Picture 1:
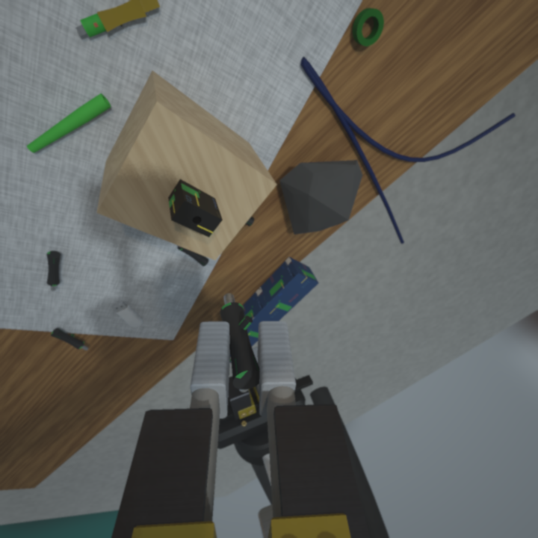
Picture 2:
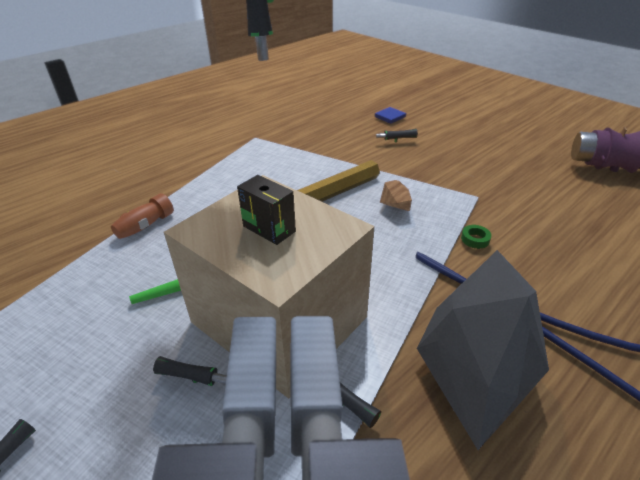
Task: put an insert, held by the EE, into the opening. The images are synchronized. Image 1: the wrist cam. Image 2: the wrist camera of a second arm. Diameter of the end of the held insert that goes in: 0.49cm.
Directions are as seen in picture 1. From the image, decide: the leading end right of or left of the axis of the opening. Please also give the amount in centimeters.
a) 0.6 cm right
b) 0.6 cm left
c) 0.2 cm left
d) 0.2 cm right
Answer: a
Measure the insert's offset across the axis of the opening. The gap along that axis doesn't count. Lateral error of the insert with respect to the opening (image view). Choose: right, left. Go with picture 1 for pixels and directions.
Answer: Right
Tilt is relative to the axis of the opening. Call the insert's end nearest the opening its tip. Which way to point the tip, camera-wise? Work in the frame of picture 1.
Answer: Toward the camera.
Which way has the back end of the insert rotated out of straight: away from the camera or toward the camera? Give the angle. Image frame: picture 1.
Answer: Toward the camera, 9°
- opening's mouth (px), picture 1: (197, 220)
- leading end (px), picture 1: (228, 297)
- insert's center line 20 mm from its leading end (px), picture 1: (235, 326)
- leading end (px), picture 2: (263, 59)
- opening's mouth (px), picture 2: (264, 188)
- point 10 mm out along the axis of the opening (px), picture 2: (262, 172)
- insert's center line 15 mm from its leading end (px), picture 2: (259, 22)
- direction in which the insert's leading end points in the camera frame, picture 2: [0.06, 0.85, 0.52]
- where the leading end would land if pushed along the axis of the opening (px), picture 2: (275, 188)
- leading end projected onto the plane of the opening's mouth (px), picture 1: (206, 219)
